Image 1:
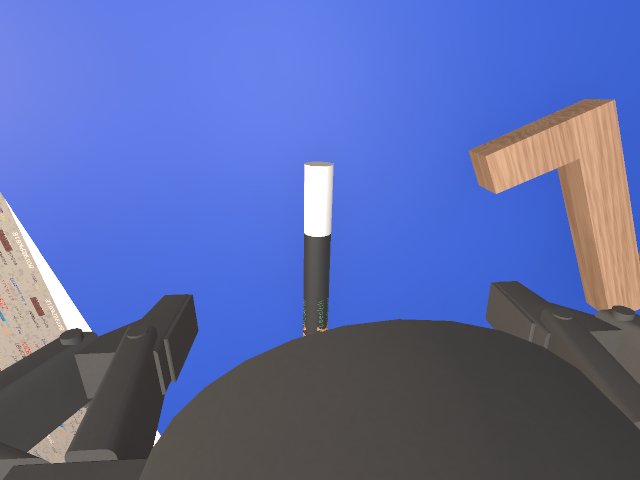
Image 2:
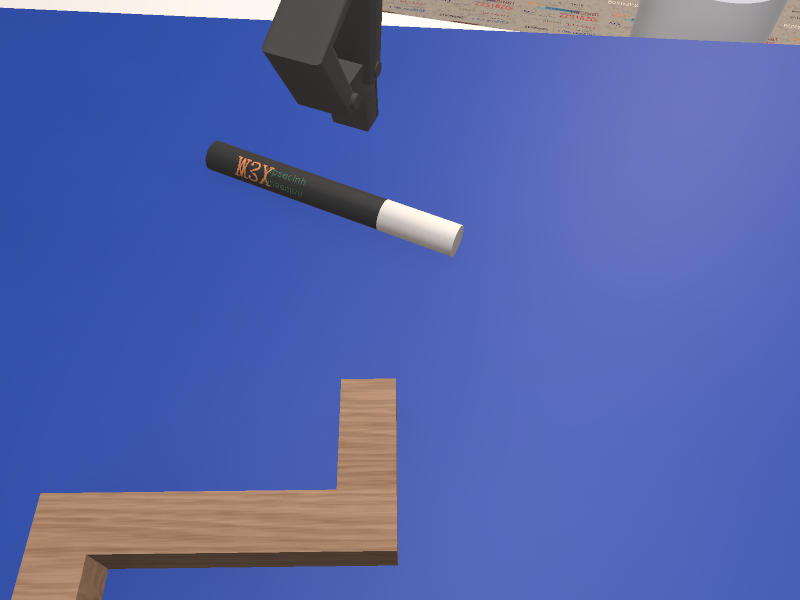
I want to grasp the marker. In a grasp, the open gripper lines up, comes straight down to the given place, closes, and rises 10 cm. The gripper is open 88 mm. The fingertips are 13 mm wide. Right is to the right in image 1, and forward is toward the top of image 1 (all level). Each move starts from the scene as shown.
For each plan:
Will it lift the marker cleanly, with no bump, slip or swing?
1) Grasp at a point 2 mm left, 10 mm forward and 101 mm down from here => No.
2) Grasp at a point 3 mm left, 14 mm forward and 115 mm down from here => Yes.
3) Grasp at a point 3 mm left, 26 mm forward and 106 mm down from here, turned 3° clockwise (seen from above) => No.
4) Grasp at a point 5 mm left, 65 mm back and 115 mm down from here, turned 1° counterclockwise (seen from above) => Yes.
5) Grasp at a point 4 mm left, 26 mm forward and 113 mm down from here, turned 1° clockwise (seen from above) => Yes.
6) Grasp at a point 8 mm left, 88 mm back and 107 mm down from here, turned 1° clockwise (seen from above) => No.
